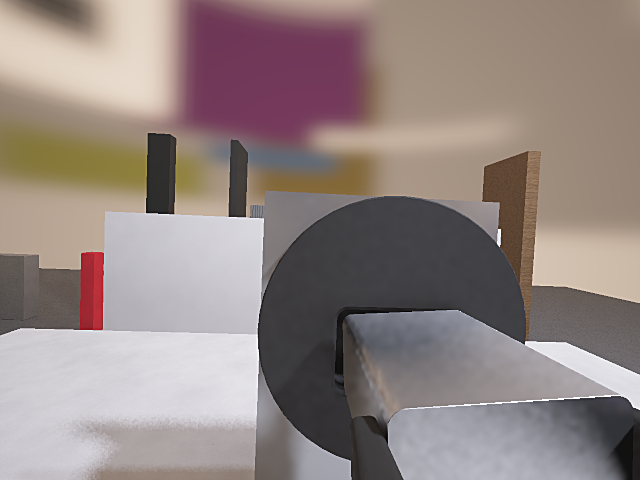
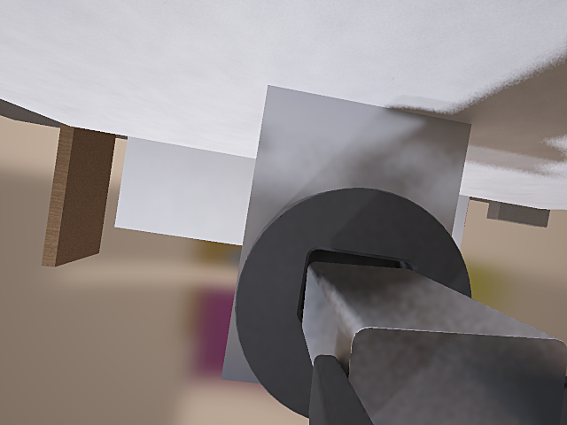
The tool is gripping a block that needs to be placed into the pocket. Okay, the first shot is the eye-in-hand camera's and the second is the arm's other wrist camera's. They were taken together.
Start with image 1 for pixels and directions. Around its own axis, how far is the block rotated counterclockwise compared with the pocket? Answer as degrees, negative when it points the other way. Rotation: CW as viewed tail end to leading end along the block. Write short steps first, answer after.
Across its leading end, its midline runs from [343, 355] to [464, 349]
Matched to the pocket, that would run from [343, 351] to [464, 353]
So it's rolled about 4° counterclockwise
Final answer: 4
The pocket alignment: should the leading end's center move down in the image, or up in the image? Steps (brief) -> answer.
Leading end at [404, 352], pocket at [397, 352]
Gap along the axis ≈ 5.5 mm
Pushed straight in, it lands at [400, 347]
Its miss has a component of 5.4 px up in the image
Scale that way ≈ 2.01 px/mm
Offset = 5.4 / 2.01 = 2.7 mm
Final answer: Down
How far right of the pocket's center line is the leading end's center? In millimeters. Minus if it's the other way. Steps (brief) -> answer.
Leading end at [404, 352], pocket at [397, 352]
Gap along the axis ≈ 5.5 mm
Pushed straight in, it lands at [400, 347]
Its miss has a component of 3.0 px right
Scale that way ≈ 2.0 px/mm
Offset = 3.0 / 2.0 = 1.5 mm
Final answer: 1.5
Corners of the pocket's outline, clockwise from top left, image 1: [338, 310], [459, 313], [454, 393], [334, 392]
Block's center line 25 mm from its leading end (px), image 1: [428, 381]
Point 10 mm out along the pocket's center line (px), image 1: [404, 362]
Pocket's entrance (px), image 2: [358, 292]
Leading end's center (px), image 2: [358, 300]
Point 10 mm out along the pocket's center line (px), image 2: [365, 299]
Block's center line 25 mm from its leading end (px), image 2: [380, 324]
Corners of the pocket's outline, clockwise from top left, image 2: [311, 248], [416, 264], [404, 334], [299, 321]
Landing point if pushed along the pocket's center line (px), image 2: [355, 296]
